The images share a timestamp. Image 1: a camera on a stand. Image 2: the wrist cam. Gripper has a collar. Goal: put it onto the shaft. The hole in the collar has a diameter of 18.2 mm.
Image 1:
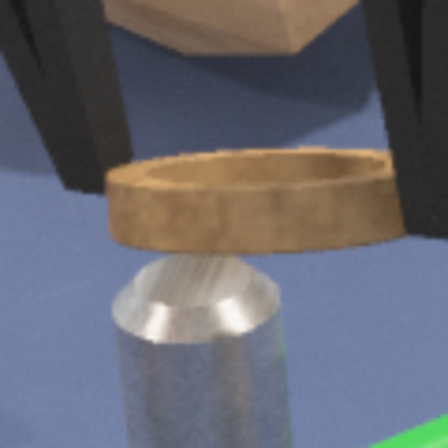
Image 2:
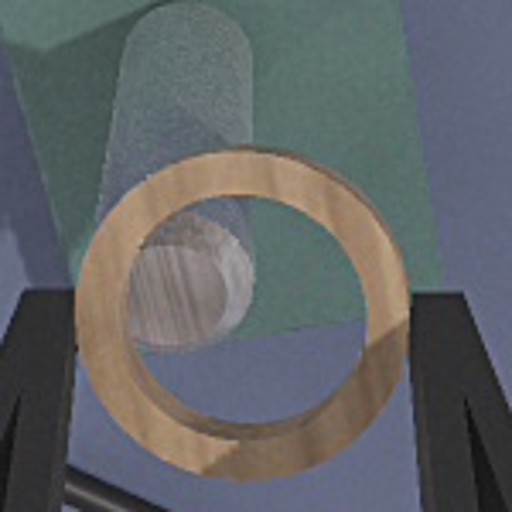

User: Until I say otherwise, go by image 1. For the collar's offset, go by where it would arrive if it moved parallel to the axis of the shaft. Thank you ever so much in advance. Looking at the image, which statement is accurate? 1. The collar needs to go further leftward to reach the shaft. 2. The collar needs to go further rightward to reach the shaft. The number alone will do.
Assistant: 1
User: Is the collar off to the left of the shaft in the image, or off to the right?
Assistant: It's off to the right.
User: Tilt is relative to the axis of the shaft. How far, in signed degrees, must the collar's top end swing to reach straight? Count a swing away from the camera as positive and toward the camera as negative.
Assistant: -19°
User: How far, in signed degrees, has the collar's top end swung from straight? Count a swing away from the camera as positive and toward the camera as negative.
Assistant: +19°
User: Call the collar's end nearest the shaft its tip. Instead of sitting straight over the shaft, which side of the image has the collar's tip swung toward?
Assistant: Left
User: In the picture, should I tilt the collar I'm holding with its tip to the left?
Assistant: No
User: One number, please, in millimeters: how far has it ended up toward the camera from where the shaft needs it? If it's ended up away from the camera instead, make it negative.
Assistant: +1.2 mm
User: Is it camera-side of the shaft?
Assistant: Yes.
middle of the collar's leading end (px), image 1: (269, 231)
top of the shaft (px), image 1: (193, 278)
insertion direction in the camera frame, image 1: [0.05, 0.83, 0.56]
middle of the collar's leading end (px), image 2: (247, 305)
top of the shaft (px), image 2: (169, 296)
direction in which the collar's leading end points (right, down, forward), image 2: [0.10, -0.24, 0.96]
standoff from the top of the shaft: 4.1 mm
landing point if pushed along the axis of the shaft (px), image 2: (247, 278)
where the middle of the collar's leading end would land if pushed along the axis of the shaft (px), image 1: (273, 279)
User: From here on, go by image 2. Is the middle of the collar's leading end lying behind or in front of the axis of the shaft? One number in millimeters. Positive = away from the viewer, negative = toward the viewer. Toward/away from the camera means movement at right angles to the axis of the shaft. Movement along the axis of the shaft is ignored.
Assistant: -1.8
